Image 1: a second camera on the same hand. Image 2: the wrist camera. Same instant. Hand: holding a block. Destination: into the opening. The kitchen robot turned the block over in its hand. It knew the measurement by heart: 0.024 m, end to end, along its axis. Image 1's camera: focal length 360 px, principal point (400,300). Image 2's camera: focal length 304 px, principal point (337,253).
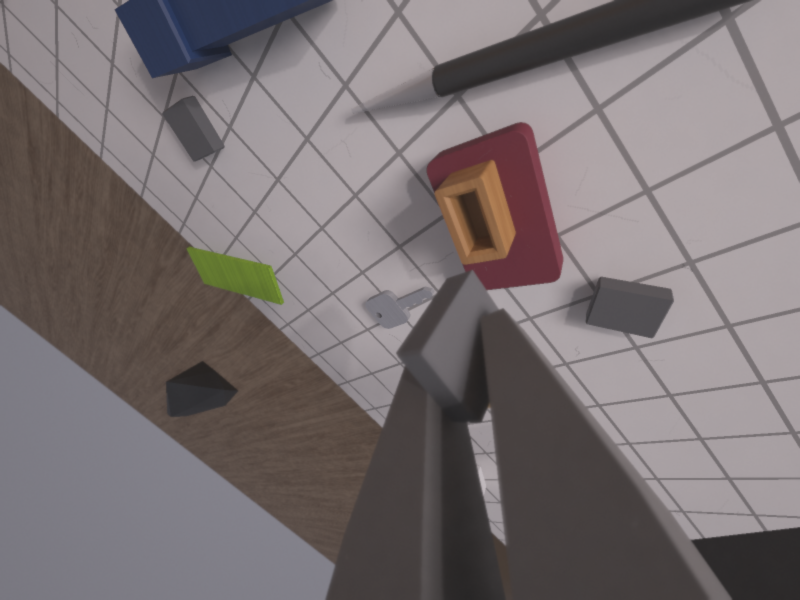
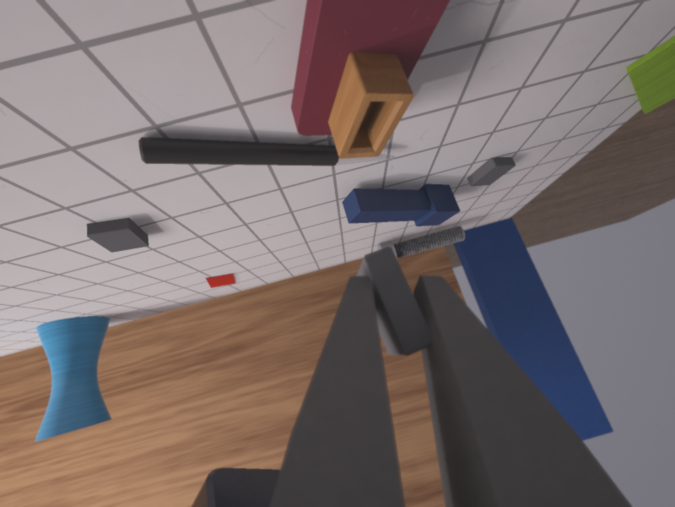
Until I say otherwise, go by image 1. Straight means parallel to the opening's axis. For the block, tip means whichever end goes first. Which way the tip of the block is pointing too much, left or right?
It points too much to the right.
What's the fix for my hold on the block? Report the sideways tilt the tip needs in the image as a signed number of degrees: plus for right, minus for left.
-4°
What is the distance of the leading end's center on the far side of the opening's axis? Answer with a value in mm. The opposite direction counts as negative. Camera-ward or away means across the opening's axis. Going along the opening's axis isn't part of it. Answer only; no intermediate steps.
-9.2
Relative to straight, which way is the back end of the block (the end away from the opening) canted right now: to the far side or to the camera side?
Far side
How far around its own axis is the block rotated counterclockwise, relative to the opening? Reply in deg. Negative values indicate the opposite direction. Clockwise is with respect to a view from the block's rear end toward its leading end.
13
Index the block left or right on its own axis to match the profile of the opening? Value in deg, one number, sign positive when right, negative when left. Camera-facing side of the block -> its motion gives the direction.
13
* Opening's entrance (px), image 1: (471,225)
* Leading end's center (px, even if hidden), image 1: (483,305)
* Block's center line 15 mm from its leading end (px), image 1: (457,354)
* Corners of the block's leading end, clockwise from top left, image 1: (451,278), (472,271), (514,333), (492,336)
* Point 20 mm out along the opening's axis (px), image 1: (452,256)
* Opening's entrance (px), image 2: (373,129)
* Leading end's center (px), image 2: (371,261)
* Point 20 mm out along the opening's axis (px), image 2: (391,181)
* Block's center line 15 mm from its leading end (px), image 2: (394,314)
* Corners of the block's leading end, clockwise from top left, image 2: (365,254), (387,246), (376,266), (357,273)
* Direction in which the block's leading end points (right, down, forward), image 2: [-0.36, -0.89, 0.27]
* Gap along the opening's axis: 44.0 mm
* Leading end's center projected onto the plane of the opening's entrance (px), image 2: (329,128)
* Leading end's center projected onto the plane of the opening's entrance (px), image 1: (518,217)
